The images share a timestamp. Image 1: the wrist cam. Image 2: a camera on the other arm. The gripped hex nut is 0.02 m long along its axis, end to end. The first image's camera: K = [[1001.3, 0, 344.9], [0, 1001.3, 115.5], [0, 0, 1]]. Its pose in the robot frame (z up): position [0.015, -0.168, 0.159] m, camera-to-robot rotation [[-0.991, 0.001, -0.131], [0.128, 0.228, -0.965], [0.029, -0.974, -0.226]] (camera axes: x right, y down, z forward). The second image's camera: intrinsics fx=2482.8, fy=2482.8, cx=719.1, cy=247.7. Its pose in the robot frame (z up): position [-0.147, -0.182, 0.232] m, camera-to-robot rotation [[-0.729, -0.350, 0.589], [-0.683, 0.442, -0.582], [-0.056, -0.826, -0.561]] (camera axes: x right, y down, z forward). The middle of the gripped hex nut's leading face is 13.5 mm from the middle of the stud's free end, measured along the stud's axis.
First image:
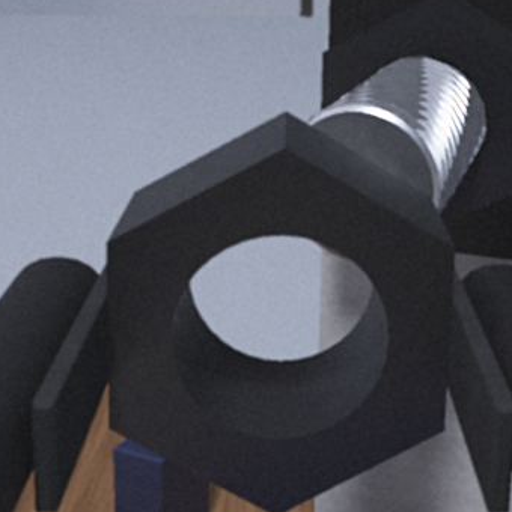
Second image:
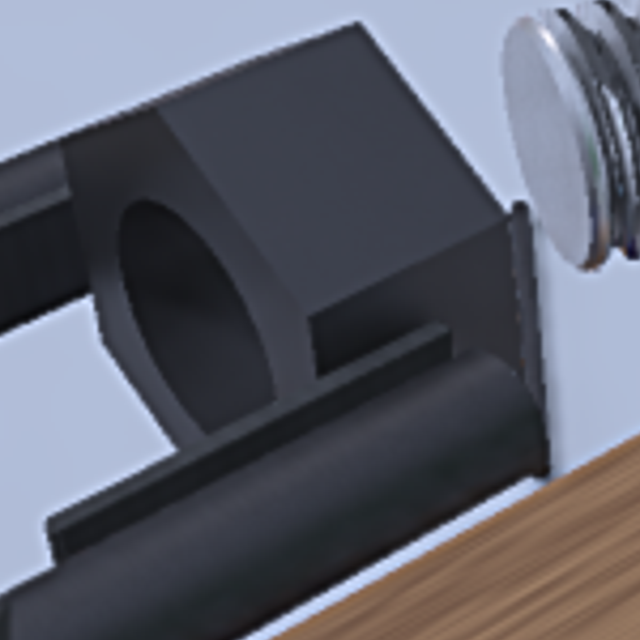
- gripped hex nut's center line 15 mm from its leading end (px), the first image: (280, 320)

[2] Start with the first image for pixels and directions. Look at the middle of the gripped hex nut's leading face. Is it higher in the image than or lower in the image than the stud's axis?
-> lower

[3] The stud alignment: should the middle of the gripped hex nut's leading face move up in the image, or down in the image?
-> up
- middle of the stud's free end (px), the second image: (544, 147)
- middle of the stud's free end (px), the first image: (358, 186)
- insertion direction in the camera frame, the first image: [0.28, -0.21, 0.94]
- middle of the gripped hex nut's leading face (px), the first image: (282, 274)
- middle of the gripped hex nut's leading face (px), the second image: (389, 237)
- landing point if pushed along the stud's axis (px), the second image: (530, 198)
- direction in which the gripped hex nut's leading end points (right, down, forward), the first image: [-0.05, -0.20, 0.98]
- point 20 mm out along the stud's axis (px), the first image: (314, 231)
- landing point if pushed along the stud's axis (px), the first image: (313, 241)

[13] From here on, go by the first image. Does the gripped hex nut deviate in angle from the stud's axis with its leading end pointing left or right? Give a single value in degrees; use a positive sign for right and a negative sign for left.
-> -19

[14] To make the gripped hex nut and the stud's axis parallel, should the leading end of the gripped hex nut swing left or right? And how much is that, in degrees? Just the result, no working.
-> 19° right
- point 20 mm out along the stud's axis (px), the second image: (324, 207)

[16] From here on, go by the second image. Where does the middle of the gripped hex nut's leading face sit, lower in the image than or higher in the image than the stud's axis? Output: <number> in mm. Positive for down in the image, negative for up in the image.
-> 4

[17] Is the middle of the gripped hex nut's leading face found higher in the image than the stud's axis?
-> no

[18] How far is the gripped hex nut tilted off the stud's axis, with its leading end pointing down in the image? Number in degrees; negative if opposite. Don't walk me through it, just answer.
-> -9

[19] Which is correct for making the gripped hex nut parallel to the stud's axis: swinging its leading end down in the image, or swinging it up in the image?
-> down
